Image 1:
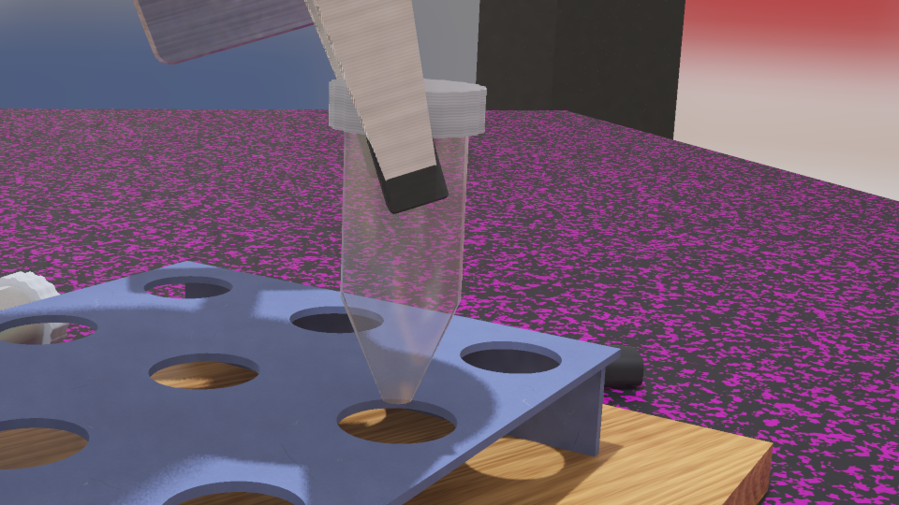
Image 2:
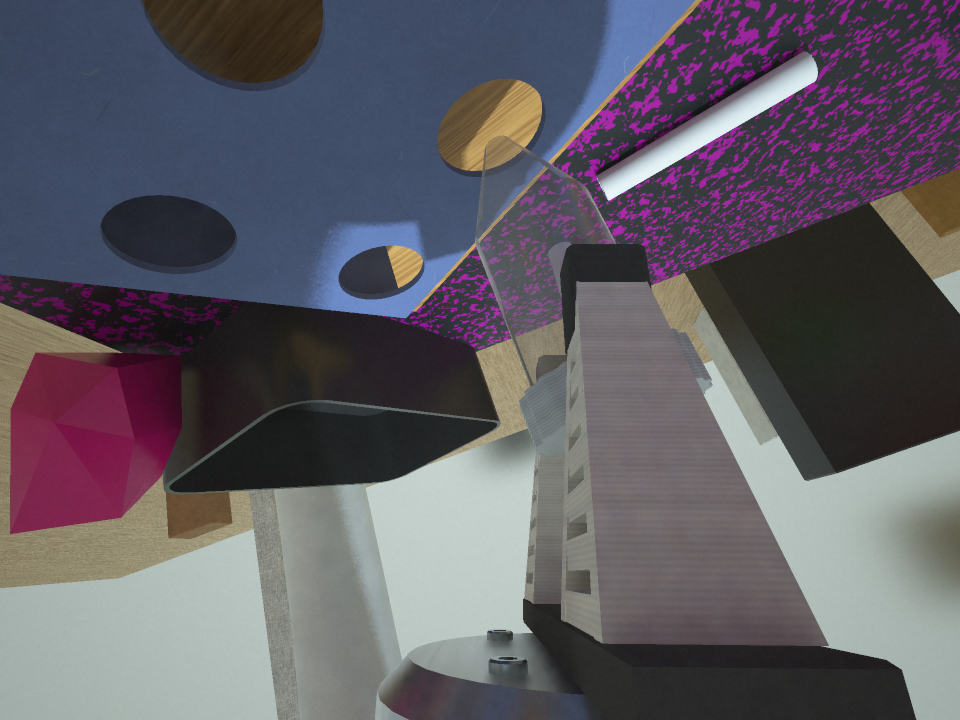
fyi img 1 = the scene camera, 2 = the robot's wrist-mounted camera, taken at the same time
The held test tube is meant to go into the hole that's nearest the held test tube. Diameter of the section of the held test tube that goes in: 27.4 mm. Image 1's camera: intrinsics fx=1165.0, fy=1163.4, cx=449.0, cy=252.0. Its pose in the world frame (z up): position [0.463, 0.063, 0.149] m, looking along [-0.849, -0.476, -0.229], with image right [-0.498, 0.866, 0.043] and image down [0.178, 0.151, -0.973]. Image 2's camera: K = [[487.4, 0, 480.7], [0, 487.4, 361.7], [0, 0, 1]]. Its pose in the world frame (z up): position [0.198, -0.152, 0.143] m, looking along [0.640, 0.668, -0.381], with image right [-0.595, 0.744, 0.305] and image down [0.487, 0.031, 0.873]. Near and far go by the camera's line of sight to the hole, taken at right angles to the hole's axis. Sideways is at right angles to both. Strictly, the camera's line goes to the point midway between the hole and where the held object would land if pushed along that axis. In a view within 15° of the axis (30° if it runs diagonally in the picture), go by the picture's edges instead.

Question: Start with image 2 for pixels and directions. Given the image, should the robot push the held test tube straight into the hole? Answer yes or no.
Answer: Yes. It's lined up and straight, so push it straight in.
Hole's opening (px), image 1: (397, 420)
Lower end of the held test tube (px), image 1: (397, 399)
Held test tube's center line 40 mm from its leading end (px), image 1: (403, 230)
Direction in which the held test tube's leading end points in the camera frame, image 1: [-0.04, 0.97, 0.23]
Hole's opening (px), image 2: (492, 132)
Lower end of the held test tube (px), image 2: (497, 147)
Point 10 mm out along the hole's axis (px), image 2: (505, 161)
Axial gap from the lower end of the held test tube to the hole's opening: 5.2 mm
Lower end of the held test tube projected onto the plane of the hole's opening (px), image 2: (491, 132)
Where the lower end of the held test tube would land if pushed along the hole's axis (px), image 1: (396, 420)
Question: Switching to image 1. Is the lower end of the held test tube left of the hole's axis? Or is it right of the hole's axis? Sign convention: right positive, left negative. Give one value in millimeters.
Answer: -0.2
